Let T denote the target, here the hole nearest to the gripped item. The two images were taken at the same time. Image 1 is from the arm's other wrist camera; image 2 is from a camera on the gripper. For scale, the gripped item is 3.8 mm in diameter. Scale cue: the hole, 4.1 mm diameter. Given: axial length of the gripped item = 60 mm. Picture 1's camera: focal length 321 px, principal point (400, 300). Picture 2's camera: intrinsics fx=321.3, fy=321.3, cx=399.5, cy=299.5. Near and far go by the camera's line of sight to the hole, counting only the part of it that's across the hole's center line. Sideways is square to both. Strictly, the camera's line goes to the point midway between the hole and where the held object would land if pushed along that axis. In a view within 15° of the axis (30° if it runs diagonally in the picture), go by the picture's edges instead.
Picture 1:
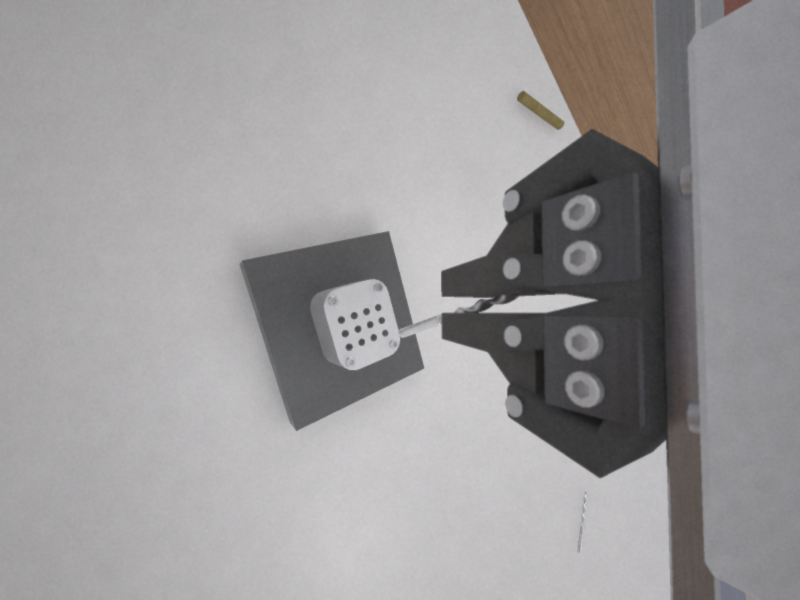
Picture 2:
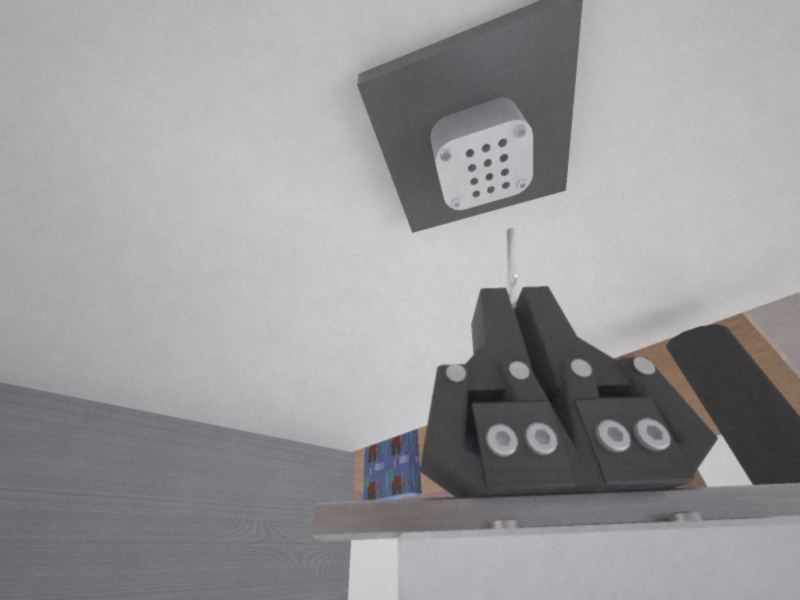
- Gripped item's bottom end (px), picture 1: (401, 333)
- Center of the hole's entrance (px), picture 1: (358, 329)
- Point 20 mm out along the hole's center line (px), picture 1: (374, 331)
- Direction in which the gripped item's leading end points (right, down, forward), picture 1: [-0.50, 0.26, 0.82]
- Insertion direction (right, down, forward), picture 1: [-0.51, 0.03, 0.86]
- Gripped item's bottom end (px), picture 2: (511, 231)
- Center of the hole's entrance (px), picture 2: (489, 176)
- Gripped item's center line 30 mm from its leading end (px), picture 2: (512, 285)
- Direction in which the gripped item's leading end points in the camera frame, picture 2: [0.20, -0.76, 0.62]
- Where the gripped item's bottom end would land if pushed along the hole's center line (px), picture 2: (489, 174)
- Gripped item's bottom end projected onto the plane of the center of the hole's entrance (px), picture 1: (359, 328)
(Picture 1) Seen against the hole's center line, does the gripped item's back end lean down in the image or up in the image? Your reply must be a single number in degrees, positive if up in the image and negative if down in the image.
13
